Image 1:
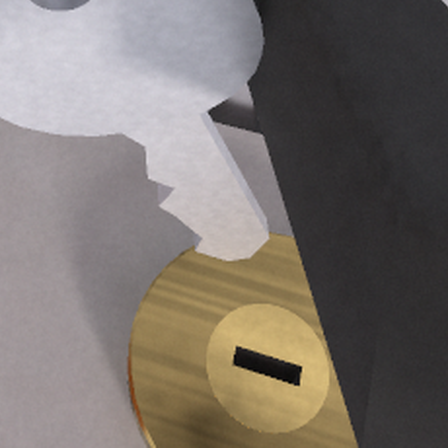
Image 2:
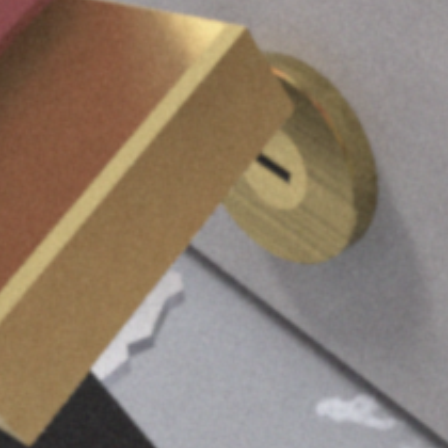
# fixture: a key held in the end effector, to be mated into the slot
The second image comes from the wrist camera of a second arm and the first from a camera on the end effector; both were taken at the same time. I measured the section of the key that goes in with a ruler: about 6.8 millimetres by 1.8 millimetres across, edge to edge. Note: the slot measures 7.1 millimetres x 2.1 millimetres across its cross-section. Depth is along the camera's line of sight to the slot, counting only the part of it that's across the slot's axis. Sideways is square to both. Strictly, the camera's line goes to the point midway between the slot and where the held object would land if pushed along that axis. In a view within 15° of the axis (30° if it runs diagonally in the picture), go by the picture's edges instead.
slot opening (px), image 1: (267, 365)
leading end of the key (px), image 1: (238, 249)
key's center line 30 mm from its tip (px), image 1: (118, 62)
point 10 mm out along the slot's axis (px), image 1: (279, 341)
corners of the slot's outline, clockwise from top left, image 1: (236, 345), (302, 366), (299, 386), (232, 365)
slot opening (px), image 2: (271, 165)
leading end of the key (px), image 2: (173, 278)
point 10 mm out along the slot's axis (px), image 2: (219, 194)
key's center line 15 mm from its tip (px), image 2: (114, 354)
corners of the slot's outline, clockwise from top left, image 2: (254, 147), (291, 172), (289, 184), (252, 159)
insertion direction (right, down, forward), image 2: [0.72, -0.33, 0.61]
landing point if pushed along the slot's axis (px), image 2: (300, 203)
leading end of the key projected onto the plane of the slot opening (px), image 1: (218, 322)
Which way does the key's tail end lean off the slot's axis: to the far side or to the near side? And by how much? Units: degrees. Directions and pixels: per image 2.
near side, 13°
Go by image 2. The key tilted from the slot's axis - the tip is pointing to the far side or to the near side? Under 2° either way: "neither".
far side
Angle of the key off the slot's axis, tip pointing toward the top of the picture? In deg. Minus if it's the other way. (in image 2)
15
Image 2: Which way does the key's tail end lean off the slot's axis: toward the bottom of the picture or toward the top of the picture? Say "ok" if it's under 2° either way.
down
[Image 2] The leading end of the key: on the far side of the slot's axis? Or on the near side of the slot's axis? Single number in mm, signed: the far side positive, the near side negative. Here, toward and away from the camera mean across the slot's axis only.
-1.4
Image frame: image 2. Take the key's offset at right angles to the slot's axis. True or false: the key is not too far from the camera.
True
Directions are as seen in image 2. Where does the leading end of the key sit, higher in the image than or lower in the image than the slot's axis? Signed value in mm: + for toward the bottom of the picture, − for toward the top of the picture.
6.3
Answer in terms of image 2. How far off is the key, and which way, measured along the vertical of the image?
6.3 mm toward the bottom
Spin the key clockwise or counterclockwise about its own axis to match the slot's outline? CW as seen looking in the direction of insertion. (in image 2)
clockwise
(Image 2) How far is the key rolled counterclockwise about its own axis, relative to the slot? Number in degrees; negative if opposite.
19
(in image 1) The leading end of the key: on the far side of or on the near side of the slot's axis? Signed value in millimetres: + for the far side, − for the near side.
1.9
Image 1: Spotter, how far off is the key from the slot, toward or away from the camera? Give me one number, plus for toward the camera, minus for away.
-1.9 mm
